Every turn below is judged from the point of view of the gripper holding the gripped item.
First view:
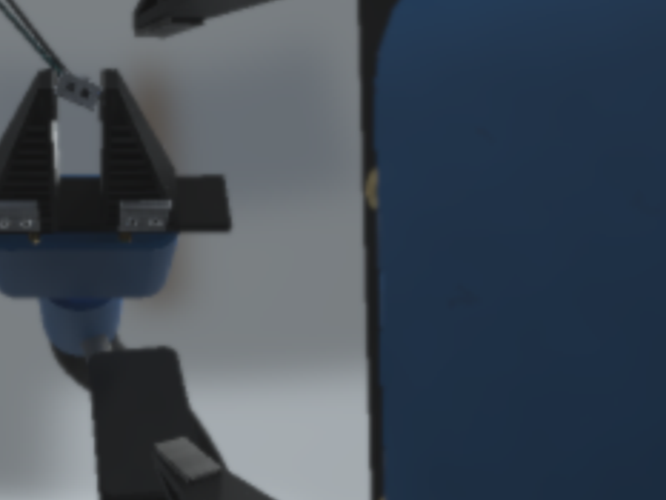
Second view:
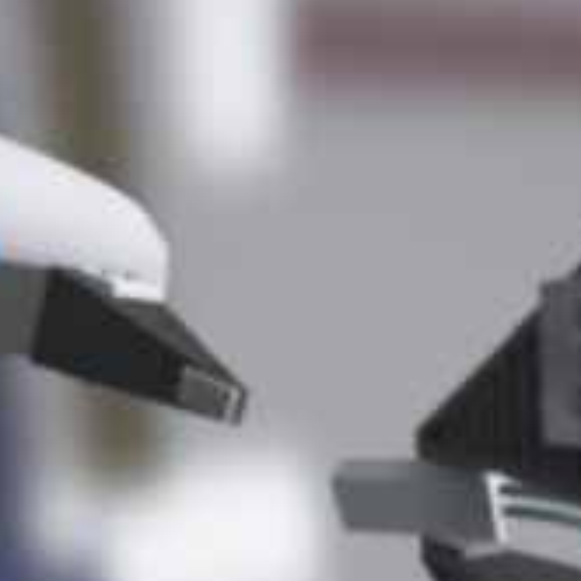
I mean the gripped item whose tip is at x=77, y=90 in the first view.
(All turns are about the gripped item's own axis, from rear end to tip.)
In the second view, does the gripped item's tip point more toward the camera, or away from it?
Away

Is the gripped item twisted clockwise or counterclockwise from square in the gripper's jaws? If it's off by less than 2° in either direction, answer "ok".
Counterclockwise

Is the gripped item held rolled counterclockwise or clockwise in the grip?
Counterclockwise
